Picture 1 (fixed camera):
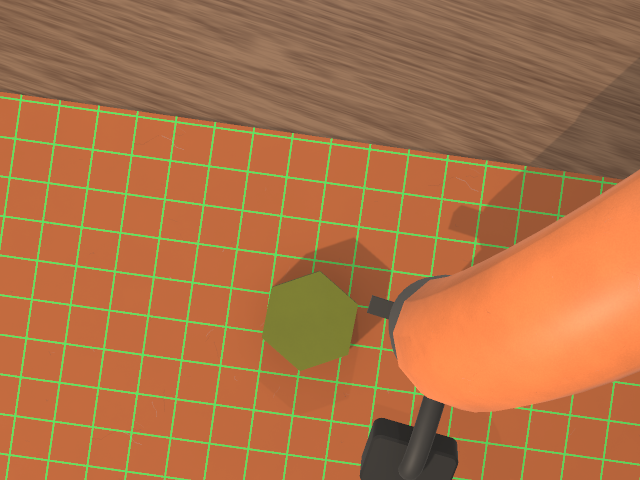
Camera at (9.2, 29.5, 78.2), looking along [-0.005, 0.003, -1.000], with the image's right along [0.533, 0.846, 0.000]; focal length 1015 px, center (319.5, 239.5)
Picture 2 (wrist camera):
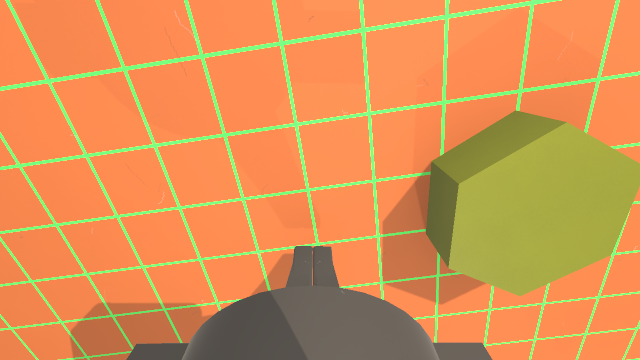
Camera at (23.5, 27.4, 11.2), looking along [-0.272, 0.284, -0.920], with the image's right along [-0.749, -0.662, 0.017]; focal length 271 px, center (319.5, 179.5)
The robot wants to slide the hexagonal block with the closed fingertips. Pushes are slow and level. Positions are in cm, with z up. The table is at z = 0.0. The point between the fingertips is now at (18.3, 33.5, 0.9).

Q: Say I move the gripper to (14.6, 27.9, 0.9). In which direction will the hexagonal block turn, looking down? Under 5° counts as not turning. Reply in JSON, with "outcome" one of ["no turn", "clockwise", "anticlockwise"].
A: {"outcome": "no turn"}

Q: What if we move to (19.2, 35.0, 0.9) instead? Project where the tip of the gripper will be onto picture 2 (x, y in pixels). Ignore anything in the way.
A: (277, 260)

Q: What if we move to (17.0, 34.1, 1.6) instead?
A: (326, 284)

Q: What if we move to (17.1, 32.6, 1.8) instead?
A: (347, 265)

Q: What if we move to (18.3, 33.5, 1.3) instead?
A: (312, 258)
